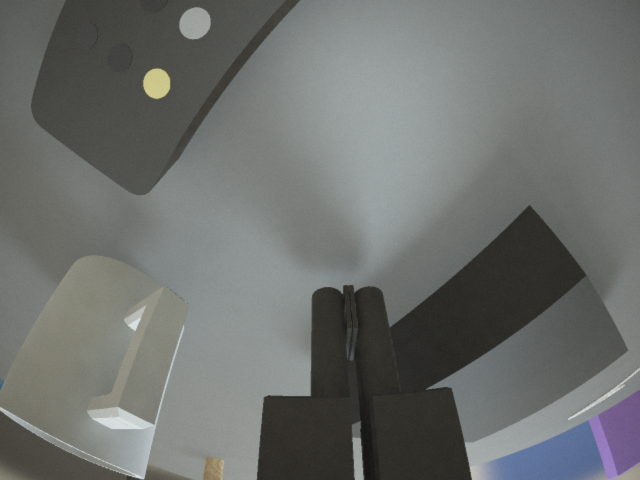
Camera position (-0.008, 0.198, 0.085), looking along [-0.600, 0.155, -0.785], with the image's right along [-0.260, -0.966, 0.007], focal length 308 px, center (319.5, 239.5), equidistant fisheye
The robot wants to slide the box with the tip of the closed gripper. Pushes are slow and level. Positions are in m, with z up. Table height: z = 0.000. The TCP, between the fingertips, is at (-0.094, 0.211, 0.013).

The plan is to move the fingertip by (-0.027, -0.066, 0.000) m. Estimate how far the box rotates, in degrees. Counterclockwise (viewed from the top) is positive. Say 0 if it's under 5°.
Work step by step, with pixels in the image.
The push goes from (346, 302) to (504, 306).
In the image, it goes mostly right.
The center of mass is at (498, 371). Projected to the push's height, it's at (495, 361).
The push's line passes above the center of mass.
Pushing right, above the center of mass, turns it clockwise.
Answer: -20

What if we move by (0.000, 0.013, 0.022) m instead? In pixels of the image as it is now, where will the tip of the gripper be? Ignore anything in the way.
(312, 361)

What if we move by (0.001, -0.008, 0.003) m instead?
(369, 304)

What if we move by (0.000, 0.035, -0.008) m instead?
(260, 301)

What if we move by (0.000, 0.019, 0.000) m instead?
(297, 311)

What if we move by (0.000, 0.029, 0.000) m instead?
(272, 315)

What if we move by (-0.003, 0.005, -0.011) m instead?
(334, 288)
